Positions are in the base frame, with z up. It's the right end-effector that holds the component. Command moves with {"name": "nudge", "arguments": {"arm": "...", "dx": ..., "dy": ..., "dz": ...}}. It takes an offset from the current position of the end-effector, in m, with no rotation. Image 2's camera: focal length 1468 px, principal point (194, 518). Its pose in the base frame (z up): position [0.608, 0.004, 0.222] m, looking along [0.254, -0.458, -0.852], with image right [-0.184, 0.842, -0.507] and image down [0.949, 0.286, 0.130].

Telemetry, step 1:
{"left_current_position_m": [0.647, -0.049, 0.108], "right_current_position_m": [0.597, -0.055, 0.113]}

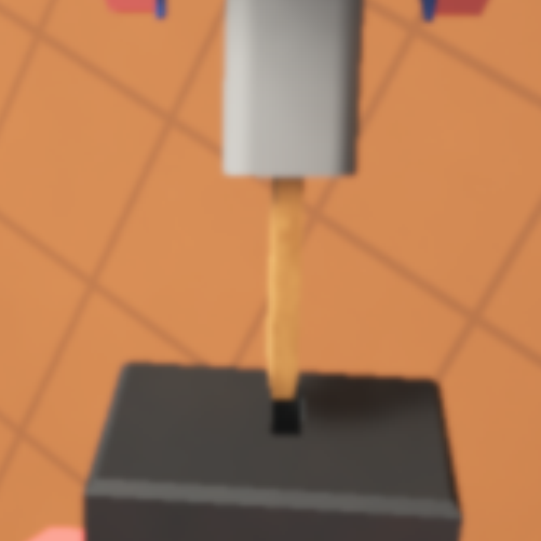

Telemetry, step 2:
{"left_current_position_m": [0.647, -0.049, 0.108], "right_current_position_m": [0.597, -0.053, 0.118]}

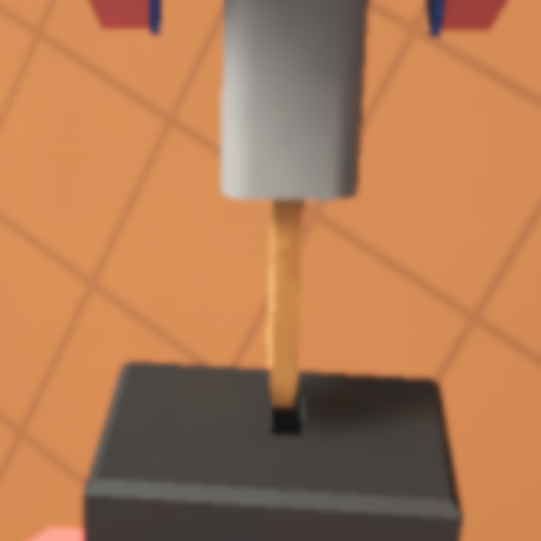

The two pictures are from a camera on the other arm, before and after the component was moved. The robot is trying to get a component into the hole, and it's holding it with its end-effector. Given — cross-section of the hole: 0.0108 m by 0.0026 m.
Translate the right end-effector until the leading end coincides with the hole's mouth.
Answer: {"name": "nudge", "arguments": {"arm": "right", "dx": 0.002, "dy": 0.000, "dz": -0.002}}
